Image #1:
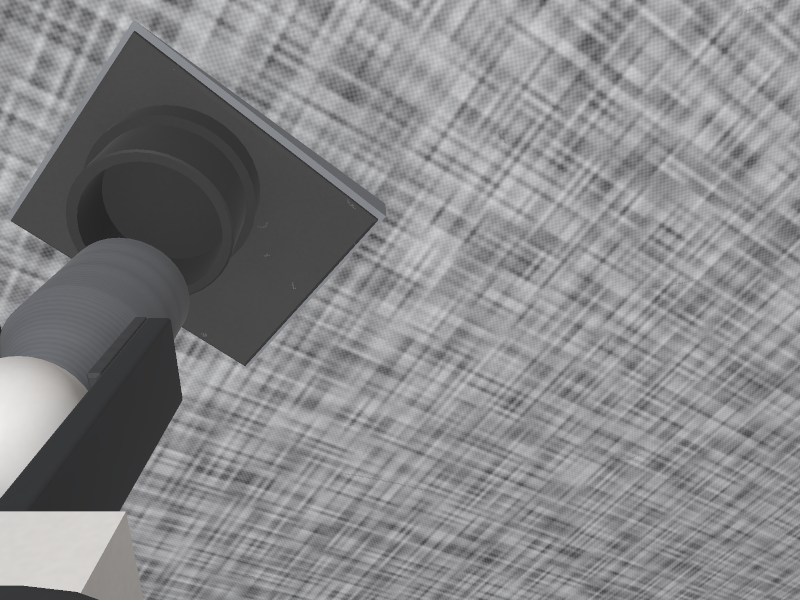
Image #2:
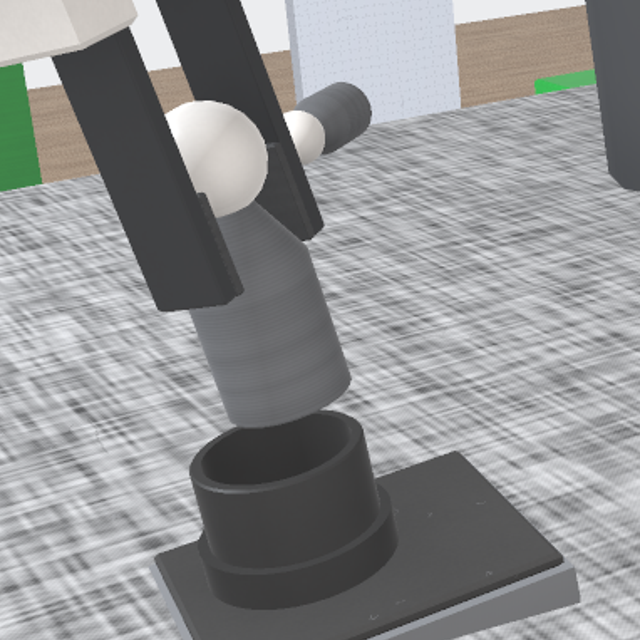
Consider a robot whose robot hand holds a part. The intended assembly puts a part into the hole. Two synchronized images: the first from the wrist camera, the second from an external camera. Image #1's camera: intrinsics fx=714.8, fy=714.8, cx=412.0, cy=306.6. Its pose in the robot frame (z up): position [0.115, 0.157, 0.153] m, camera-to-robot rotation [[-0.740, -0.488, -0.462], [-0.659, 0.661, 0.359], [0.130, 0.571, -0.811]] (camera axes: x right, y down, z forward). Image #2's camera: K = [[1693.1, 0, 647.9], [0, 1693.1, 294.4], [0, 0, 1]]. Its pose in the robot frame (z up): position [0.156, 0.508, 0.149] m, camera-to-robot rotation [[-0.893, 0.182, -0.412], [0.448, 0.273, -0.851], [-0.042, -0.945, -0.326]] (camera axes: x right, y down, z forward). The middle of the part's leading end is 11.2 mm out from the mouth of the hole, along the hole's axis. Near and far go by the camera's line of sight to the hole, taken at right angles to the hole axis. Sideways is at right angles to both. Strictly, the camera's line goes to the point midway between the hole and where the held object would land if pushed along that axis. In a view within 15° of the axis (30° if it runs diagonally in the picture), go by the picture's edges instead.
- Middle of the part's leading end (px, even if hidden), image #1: (129, 293)
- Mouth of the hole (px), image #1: (150, 229)
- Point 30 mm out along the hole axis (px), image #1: (98, 311)
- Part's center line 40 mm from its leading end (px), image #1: (29, 416)
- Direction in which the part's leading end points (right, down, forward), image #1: [-0.03, -0.42, 0.91]
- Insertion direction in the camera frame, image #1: [-0.05, -0.51, 0.86]
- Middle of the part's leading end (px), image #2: (291, 399)
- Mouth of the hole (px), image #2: (276, 448)
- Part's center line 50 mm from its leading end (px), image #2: (194, 126)
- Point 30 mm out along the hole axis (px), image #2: (237, 293)
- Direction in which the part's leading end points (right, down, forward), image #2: [0.24, 0.91, 0.34]
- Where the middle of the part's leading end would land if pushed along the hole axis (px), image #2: (305, 456)
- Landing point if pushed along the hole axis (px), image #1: (145, 265)
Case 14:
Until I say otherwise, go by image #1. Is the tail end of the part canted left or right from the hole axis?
Left
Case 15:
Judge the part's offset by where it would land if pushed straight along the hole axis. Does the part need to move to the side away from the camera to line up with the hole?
No
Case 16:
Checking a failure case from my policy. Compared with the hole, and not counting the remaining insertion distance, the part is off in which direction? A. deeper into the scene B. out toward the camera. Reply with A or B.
A
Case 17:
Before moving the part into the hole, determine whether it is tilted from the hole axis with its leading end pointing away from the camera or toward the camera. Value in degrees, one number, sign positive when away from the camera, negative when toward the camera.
4
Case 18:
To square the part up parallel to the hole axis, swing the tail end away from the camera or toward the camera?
Away
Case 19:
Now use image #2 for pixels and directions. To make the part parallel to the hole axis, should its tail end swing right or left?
Right
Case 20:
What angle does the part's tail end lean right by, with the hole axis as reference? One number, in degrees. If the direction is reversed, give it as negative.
-5
